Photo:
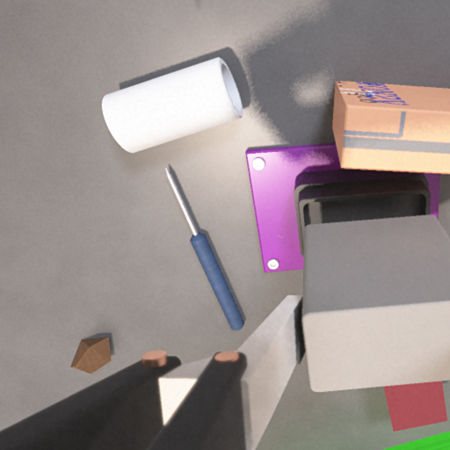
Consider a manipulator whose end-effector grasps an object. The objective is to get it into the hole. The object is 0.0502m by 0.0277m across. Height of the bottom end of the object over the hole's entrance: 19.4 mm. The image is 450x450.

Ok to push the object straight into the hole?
Yes. It's lined up and straight, so push it straight in.
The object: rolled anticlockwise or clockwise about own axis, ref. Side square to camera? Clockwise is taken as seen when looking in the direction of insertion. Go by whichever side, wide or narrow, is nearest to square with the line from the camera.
clockwise
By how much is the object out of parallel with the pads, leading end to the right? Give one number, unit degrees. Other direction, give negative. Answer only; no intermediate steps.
-9
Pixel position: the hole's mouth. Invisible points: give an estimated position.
(365, 230)
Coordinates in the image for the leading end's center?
(371, 251)
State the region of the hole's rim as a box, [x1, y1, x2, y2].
[302, 193, 426, 264]
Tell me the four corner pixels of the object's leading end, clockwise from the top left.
(303, 224), (436, 213), (434, 277), (310, 287)
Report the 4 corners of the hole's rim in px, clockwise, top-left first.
(302, 203), (426, 193), (424, 255), (308, 264)
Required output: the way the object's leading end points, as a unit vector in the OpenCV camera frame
[-0.06, -0.44, 0.89]
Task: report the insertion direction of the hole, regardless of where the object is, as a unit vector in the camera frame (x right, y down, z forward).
[-0.06, -0.44, 0.89]
